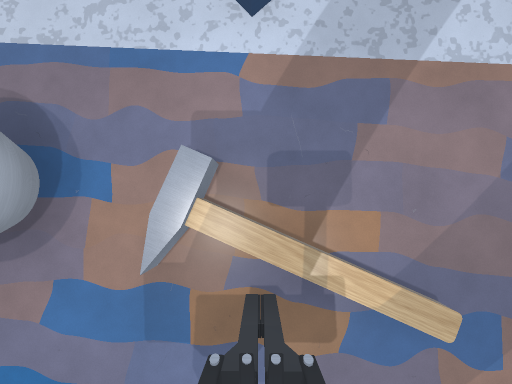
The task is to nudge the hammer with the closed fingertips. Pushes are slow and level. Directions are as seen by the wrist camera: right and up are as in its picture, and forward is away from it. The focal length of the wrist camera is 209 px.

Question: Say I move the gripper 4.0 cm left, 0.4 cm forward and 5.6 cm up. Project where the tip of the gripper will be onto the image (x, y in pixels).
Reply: (203, 218)

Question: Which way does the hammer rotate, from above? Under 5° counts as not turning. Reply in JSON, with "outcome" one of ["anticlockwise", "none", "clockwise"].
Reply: {"outcome": "anticlockwise"}

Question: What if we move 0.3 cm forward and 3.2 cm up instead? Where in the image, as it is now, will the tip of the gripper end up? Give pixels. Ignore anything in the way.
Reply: (260, 252)

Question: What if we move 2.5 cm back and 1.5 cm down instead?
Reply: (261, 349)
